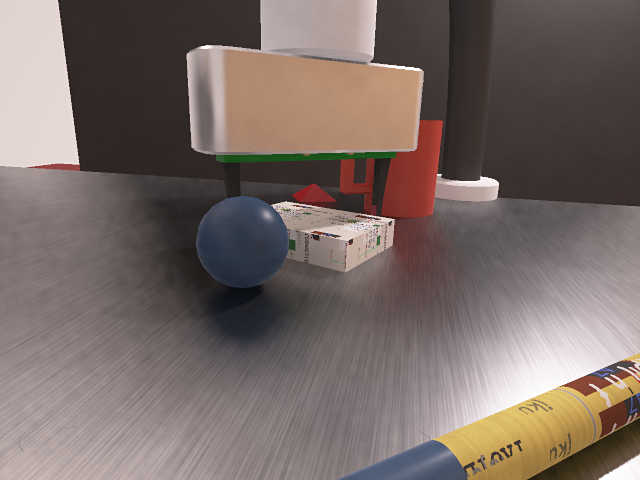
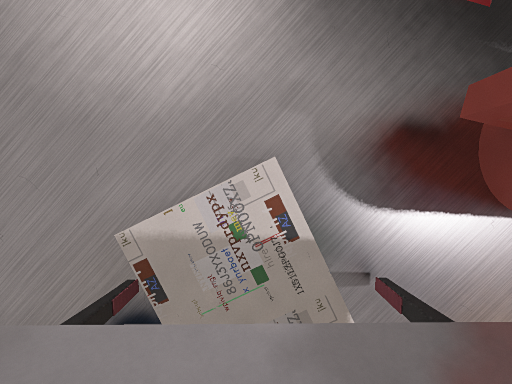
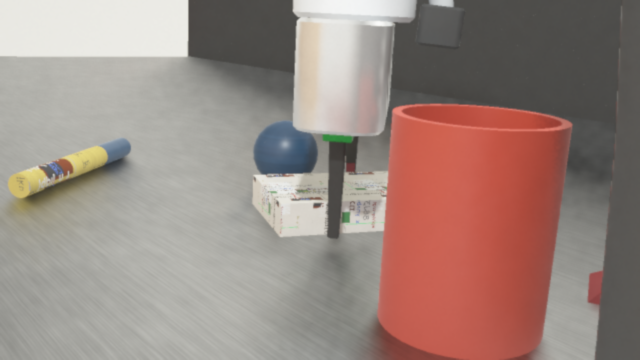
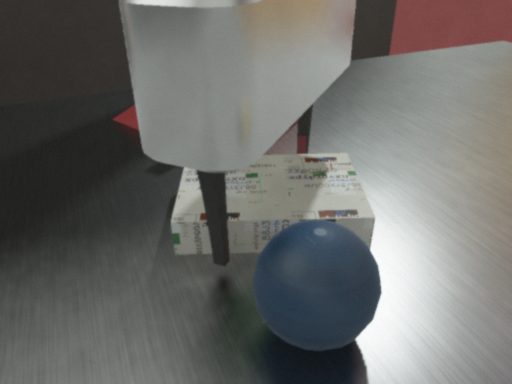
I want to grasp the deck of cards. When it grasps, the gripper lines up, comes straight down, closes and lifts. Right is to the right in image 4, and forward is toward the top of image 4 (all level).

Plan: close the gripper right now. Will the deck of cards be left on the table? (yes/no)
no
